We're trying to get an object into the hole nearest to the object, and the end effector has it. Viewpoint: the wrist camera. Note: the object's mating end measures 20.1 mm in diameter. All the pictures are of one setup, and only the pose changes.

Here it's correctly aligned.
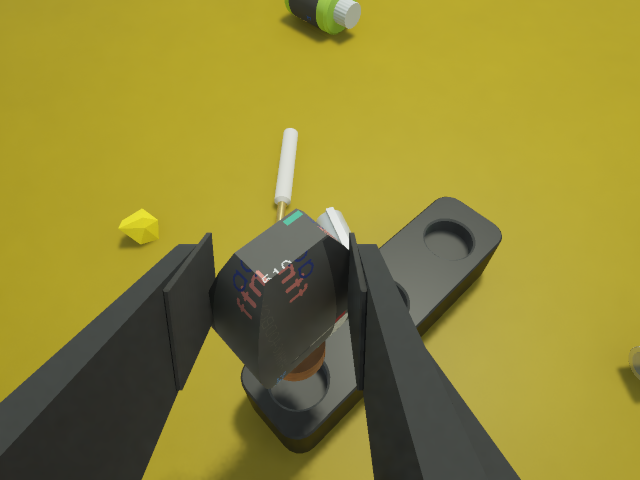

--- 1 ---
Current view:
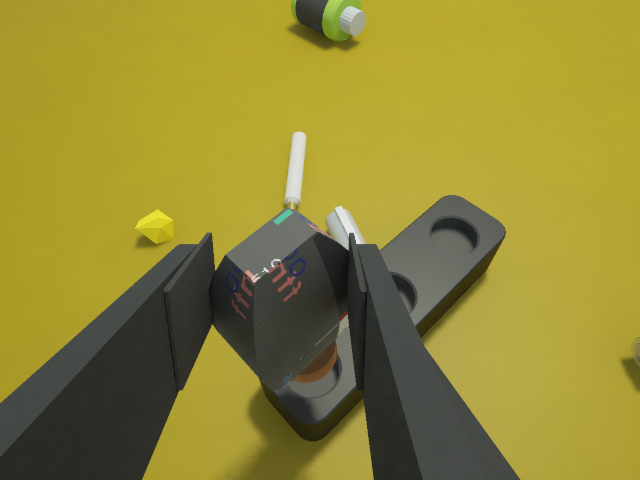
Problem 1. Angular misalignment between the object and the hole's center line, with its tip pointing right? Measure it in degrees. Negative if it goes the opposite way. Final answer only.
5
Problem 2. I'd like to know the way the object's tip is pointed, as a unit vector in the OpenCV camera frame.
[0.10, 0.58, 0.81]
